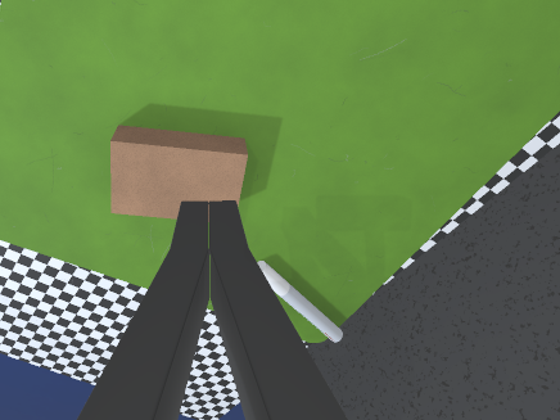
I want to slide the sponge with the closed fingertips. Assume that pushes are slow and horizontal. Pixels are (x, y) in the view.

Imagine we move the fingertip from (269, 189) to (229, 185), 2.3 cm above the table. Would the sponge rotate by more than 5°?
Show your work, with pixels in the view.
In the view, it goes mostly left.
The center of mass is at (177, 175). Projected to the push's height, it's at (177, 181).
The push's line passes through the center of mass.
Pushing left, through the center of mass, slides it with almost no turn.
Answer: No
